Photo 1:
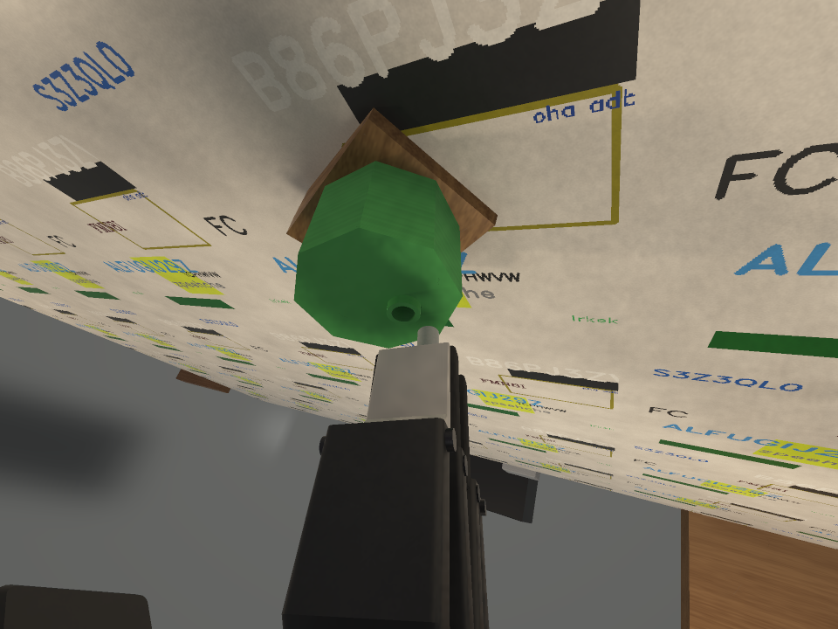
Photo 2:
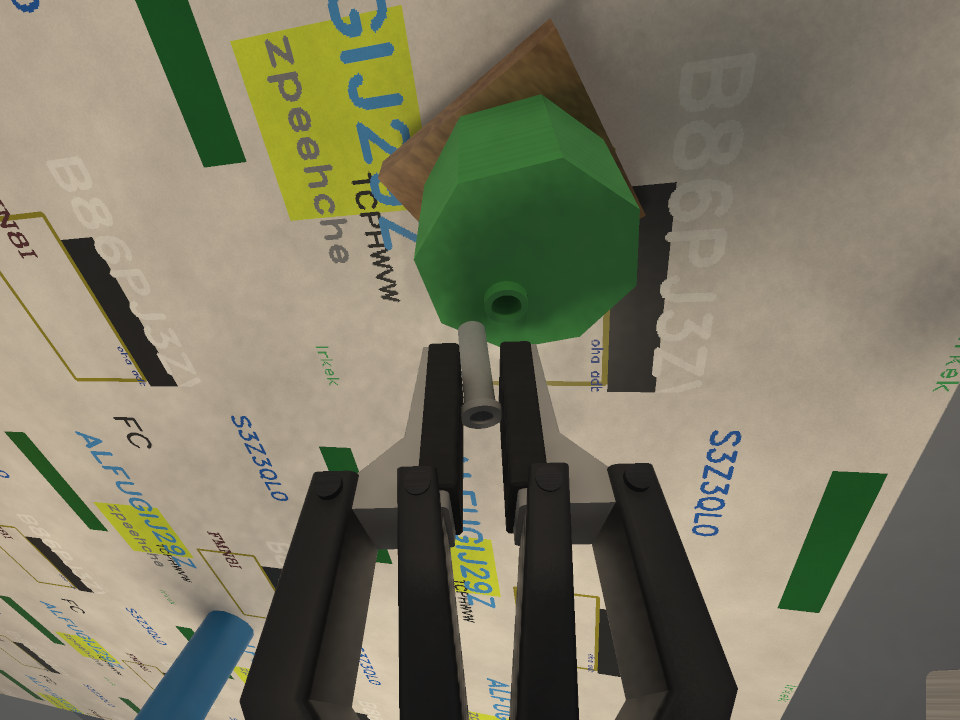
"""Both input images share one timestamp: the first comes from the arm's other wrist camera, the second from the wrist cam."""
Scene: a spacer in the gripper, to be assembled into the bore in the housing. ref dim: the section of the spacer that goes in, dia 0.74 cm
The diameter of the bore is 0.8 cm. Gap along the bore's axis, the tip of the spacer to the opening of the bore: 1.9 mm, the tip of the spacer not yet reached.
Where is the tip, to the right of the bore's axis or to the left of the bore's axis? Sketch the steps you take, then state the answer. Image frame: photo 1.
Tip at (428, 333), bore at (403, 314)
Gap along the axis ≈ 1.9 mm
Pushed straight in, it lands at (428, 328)
Its miss has a component of 25.9 px to the right
Scale that way ≈ 2.89 px/mm
Offset = 25.9 / 2.89 = 9.0 mm
Answer: Right
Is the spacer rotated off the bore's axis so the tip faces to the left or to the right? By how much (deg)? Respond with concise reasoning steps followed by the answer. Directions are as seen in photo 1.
Tip at (428, 333)
10 mm back along its center line: (427, 355)
If it were straight, that would be at (427, 356)
The difference has a component of 0.3 px to the right
At about 3.01 px/mm, that's 0.3 / 3.01 = 0.1 mm
Its tail end leans asin(0.1 / 10) = 1° that way, so its tip points to the left
Answer: Left, 1°
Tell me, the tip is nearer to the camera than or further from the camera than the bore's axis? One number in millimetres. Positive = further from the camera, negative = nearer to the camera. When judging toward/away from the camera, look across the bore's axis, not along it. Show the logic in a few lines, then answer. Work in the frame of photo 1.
Photo 1: tip at (428, 333), bore at (403, 314)
Photo 2: tip at (471, 330), bore at (506, 307)
Let g be the gap along the axis, d the offset away from photo 1's camera, and s the offset to the right in photo 1
s ≈ 9.0 mm
In photo 1 it looks 5.8 mm out along the axis: 0.76 g + 0.65 d - 0.03 s = 5.8
In photo 2 it looks -10.0 mm across the axis (right is positive): -0.92 d - 0.39 s = -10.0
Solving: g = 2.0 mm, d = 7.1 mm
Answer: +7.1
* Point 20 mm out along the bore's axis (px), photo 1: (398, 364)
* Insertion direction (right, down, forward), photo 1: [0.05, -0.76, 0.65]
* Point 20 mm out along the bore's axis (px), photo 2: (511, 364)
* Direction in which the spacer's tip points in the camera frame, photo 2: [-0.10, -0.77, 0.63]
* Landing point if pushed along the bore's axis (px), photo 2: (471, 325)
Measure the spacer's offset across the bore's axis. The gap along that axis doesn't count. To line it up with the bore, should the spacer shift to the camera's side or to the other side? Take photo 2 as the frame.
the camera's side
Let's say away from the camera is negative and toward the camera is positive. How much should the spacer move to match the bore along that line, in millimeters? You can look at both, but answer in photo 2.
+6.2 mm
